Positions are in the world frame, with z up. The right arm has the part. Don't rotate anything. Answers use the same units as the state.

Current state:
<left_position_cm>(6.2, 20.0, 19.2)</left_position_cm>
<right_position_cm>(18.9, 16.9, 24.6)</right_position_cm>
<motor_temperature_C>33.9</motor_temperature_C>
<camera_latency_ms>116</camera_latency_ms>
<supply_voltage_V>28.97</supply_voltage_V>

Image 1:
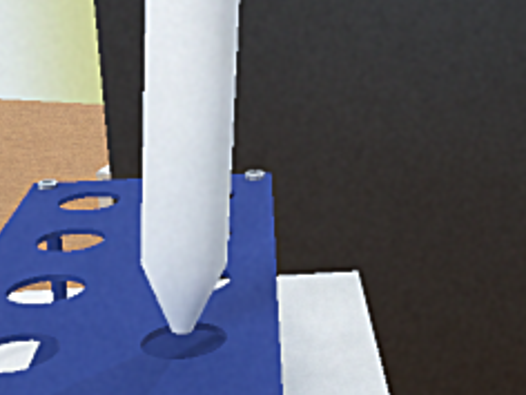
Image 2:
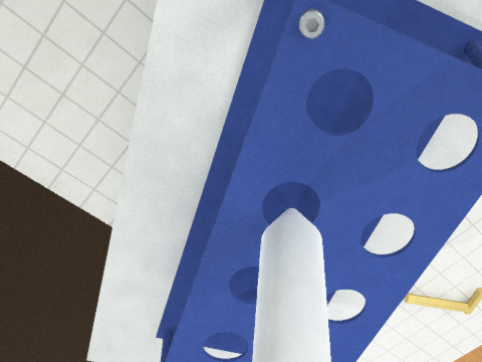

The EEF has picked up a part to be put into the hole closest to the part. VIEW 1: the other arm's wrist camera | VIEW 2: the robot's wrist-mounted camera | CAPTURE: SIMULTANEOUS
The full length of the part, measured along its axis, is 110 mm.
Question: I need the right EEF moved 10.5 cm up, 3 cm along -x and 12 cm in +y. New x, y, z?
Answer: (15.9, 28.9, 35.1)
